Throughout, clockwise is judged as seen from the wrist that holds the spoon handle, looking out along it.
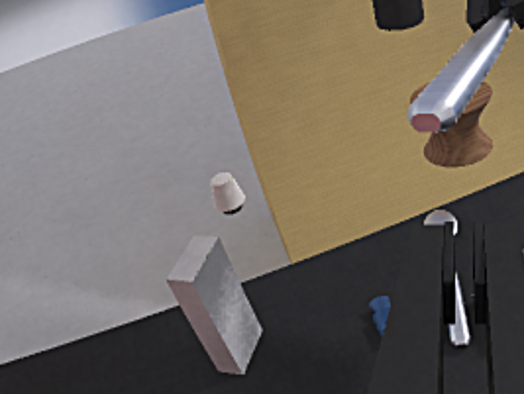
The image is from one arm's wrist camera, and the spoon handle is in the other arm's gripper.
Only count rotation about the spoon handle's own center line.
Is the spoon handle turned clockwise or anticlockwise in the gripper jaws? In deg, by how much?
18° anticlockwise
